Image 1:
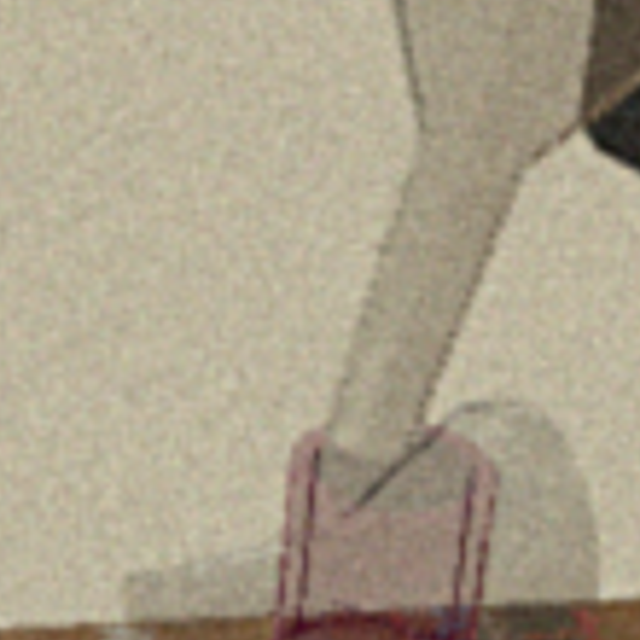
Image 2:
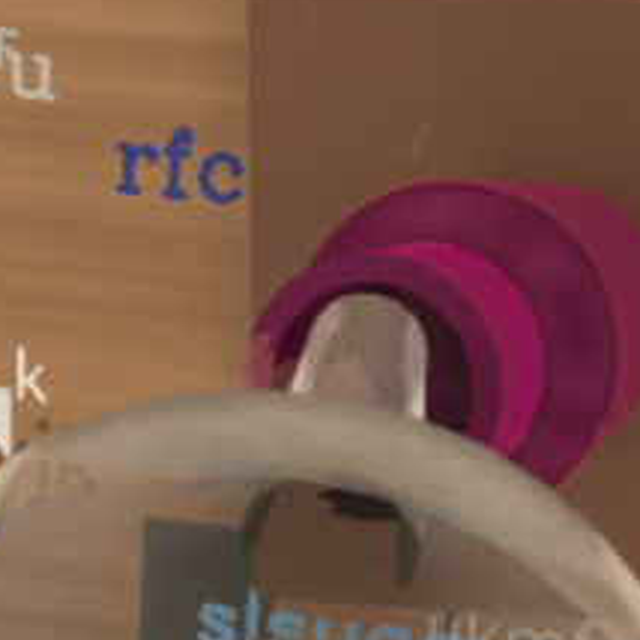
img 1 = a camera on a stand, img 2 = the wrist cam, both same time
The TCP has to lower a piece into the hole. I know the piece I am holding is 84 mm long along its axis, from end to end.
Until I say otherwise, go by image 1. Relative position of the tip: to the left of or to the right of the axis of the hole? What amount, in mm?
Left, 4.2 mm
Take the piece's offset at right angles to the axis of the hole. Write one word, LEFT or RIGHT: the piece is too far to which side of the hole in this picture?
LEFT
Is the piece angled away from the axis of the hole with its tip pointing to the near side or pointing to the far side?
Near side
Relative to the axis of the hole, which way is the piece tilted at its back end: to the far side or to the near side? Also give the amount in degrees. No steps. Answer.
Far side, 14°
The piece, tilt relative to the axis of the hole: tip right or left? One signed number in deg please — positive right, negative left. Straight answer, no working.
-13
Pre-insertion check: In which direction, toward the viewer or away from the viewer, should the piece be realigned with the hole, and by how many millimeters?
Away from the viewer, 0.9 mm
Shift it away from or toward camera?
Away
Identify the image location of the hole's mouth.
[393, 468]
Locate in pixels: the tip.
[364, 443]
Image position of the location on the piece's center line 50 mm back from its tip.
[497, 82]
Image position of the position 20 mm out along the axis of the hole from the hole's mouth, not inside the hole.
[409, 334]
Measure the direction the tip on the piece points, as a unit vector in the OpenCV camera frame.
[-0.34, 0.90, 0.27]
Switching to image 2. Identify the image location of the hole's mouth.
[371, 389]
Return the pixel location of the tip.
[367, 350]
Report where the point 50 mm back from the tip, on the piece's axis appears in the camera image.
[320, 596]
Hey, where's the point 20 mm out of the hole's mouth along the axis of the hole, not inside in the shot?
[321, 410]
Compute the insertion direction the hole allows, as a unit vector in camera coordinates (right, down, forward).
[0.15, -0.29, 0.95]
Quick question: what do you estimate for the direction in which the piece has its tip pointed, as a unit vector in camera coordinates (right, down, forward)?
[0.00, -0.57, 0.82]
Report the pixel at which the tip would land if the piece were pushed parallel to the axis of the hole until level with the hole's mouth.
[376, 347]
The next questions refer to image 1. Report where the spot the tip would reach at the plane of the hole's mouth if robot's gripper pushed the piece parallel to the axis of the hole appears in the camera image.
[361, 468]
